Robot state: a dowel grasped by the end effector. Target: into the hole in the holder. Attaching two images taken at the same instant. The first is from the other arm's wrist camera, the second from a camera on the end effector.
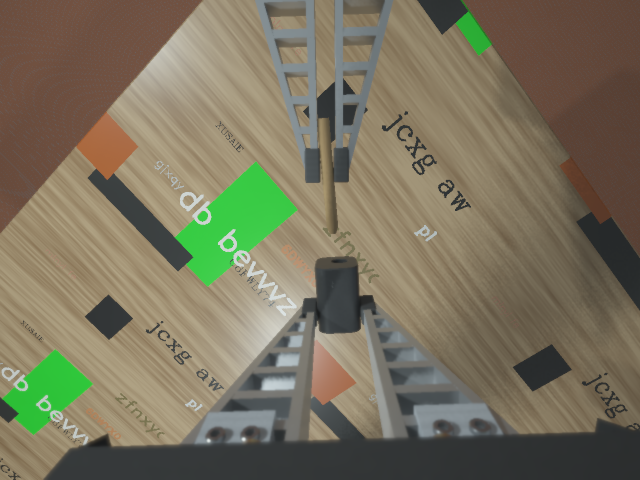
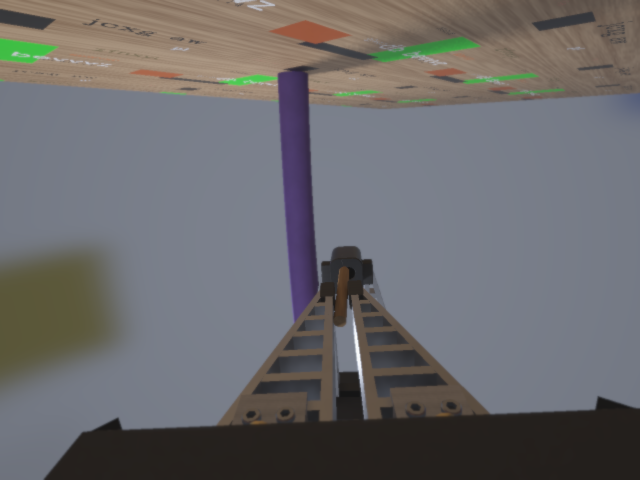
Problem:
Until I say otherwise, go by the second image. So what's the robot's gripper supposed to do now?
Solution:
Swing the dowel's back end 7 deg towards the camera, pivoting on its tip. Shift the dowel 3 mm right and 6 mm away from the camera. Then slide it straight in.
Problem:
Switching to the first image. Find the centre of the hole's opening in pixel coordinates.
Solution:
[339, 260]
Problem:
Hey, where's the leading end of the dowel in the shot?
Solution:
[333, 233]
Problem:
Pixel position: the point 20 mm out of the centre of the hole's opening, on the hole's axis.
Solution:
[337, 218]
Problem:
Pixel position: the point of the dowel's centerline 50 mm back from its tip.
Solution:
[323, 124]
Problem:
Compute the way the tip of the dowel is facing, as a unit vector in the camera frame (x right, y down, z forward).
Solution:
[0.10, 0.95, 0.29]
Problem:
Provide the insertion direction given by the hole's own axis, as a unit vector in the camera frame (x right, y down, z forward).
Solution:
[0.06, 0.98, 0.18]
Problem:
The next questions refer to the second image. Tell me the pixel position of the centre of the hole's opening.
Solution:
[349, 273]
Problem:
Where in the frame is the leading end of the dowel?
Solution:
[344, 268]
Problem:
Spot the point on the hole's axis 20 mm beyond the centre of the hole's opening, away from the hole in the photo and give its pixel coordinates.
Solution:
[349, 284]
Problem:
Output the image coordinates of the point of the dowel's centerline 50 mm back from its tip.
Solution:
[340, 318]
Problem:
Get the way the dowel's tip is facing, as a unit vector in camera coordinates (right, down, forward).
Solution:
[0.10, -0.33, 0.94]
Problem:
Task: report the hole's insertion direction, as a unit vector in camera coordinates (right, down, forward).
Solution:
[0.08, -0.22, 0.97]
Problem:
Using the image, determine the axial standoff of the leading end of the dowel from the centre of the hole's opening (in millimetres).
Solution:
12 mm
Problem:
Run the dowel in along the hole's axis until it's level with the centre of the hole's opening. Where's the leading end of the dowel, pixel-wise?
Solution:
[344, 262]
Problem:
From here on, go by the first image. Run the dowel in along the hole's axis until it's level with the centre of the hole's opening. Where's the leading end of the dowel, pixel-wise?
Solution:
[334, 257]
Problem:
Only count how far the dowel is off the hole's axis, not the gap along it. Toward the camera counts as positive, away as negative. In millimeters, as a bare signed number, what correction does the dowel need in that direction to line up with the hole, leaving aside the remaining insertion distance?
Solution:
7
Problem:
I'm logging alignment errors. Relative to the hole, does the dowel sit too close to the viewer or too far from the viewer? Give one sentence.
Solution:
It sits too far from the viewer.
